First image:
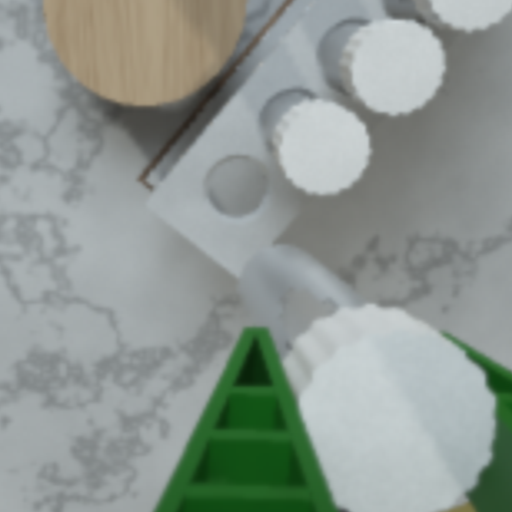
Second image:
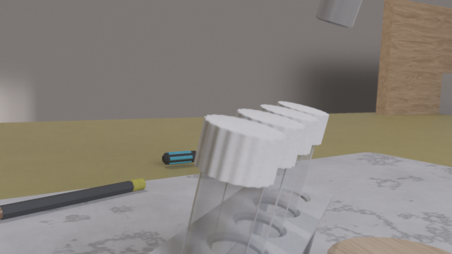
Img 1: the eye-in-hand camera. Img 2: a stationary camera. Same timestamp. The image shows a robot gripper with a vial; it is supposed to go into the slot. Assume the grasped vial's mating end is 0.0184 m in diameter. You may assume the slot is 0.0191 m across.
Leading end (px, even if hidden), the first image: (280, 286)
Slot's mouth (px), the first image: (237, 189)
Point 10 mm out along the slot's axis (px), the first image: (241, 196)
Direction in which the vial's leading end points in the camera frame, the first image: [0.00, -0.15, 0.99]
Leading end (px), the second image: (333, 23)
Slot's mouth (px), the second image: (289, 192)
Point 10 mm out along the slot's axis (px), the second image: (294, 174)
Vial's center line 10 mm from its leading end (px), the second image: (340, 2)
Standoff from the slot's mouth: 87.1 mm
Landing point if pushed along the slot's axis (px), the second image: (286, 191)
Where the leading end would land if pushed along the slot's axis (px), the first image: (239, 196)

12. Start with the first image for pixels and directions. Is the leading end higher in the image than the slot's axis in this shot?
No

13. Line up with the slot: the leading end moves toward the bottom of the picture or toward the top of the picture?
Up

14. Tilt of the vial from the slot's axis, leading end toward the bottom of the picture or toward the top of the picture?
Down

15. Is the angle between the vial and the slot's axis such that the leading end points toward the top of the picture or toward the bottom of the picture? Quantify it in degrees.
8.2° down

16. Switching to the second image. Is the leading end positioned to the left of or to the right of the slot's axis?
Left

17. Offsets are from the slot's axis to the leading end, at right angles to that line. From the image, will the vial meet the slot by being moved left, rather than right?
No

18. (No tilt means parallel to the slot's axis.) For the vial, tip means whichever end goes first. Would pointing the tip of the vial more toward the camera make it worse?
No
